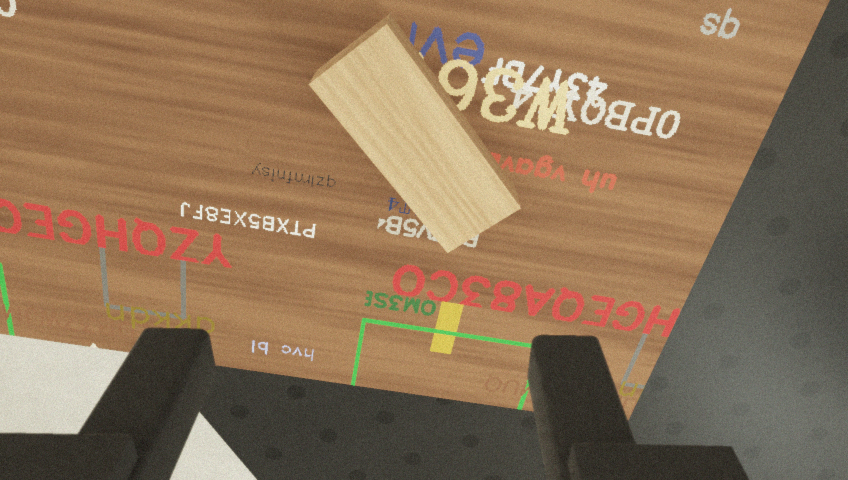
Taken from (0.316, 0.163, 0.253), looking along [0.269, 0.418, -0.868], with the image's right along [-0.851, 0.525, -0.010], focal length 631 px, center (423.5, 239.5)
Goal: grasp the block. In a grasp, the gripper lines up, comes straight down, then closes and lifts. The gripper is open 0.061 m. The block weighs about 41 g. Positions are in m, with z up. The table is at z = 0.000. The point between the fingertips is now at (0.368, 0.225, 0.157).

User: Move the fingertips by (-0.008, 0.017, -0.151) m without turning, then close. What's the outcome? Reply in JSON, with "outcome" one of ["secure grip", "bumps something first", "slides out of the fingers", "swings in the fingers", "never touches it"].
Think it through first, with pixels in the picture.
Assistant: Open fingertips: (367, 131) and (516, 133)
Their height above the table: 0.006 m
Way in: a finger hits the block at (359, 131).
Answer: {"outcome": "bumps something first"}

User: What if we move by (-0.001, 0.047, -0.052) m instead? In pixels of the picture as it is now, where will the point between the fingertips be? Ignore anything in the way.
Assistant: (477, 342)

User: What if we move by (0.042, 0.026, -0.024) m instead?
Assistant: (304, 424)

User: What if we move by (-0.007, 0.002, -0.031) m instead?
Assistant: (412, 262)

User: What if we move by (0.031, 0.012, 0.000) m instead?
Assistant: (281, 448)

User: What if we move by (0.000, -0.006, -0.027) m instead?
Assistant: (366, 256)

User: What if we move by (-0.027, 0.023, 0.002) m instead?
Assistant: (552, 380)

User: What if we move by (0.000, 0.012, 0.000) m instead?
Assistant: (403, 391)

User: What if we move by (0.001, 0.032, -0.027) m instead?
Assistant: (448, 367)
